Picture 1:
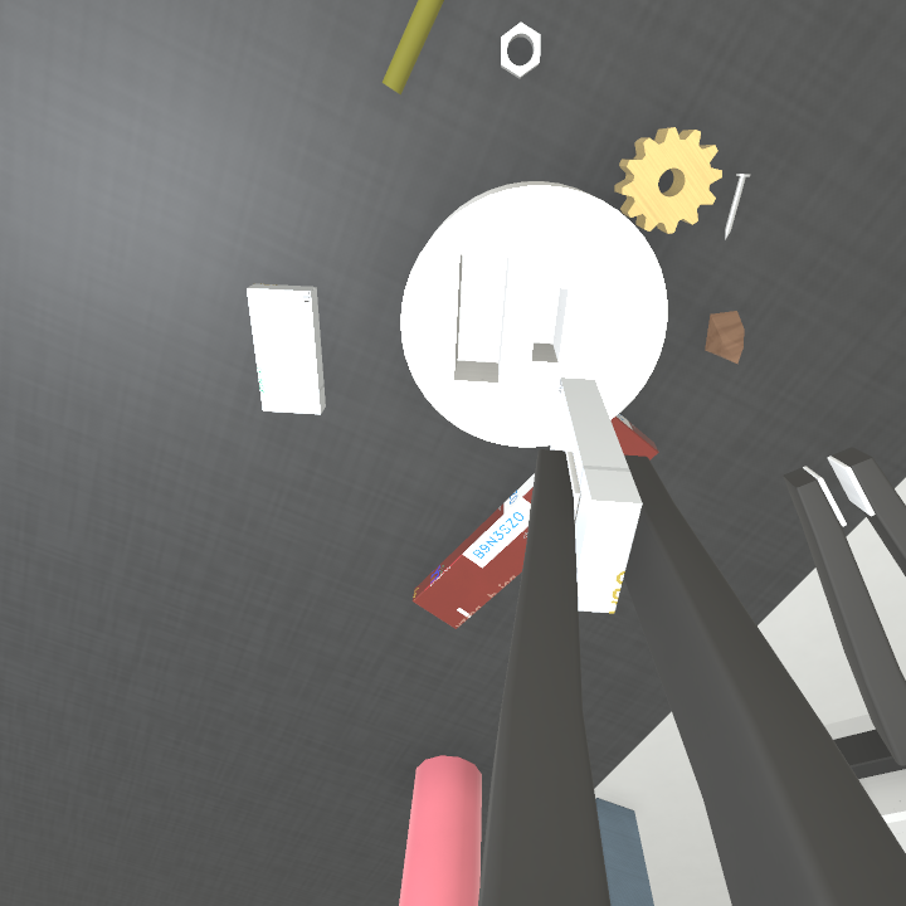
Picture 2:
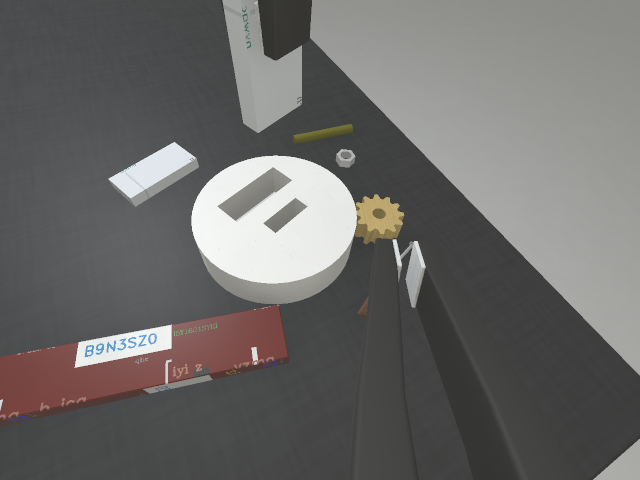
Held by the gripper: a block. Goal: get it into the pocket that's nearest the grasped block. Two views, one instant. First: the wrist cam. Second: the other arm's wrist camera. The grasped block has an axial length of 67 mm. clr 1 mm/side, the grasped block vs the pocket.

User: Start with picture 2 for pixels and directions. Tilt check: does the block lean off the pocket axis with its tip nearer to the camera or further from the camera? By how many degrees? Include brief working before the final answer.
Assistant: Tip at [273, 113]
20 mm back along its center line: [270, 77]
If it were straight, that would be at [271, 77]
The difference has a component of 0.7 px nearer to the camera
At about 1.16 px/mm, that's 0.7 / 1.16 = 0.6 mm
Its back end leans asin(0.6 / 20) = 2° that way, so its tip points further from the camera
Final answer: 2 degrees further
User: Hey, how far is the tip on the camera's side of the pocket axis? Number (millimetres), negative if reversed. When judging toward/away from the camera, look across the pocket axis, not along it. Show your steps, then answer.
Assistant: Picture 2: tip at [273, 113], pocket at [285, 214]
Picture 1: tip at [570, 424], pocket at [549, 326]
Let g be the gap along the axis, d the offset away from picture 2's camera, and s the offset to the right in picture 2
s ≈ -5.0 mm
In picture 2 it looks 52.6 mm out along the axis: 0.63 g + 0.77 d + 0.01 s = 52.6
In picture 1 it looks 32.2 mm out along the axis: 0.28 g - 0.88 d - 0.37 s = 32.2
Solving: g = 90.5 mm, d = -5.7 mm
Final answer: 5.7
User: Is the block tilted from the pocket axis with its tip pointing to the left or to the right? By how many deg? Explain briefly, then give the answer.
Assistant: Tip at [273, 113]
20 mm back along its center line: [270, 77]
If it were straight, that would be at [271, 77]
The difference has a component of 1.0 px to the left
At about 2.13 px/mm, that's 1.0 / 2.13 = 0.5 mm
Its back end leans asin(0.5 / 20) = 1° that way, so its tip points to the right
Final answer: 1 degree right
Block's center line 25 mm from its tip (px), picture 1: [580, 464]
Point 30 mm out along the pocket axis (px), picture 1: [555, 346]
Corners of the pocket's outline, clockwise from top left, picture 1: [539, 287], [568, 288], [558, 362], [531, 361]
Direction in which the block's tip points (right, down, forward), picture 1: [0.06, -0.50, 0.86]
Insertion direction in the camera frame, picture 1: [0.07, -0.47, 0.88]
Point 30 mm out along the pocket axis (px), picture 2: [285, 186]
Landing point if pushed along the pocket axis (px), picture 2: [279, 220]
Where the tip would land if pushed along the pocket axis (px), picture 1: [548, 341]
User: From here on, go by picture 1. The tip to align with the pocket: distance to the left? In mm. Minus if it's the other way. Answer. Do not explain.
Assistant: -2.4
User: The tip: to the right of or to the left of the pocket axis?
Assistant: Left
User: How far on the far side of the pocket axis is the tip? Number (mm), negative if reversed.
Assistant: 6.9
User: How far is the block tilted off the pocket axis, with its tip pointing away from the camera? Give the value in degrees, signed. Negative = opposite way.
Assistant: -2
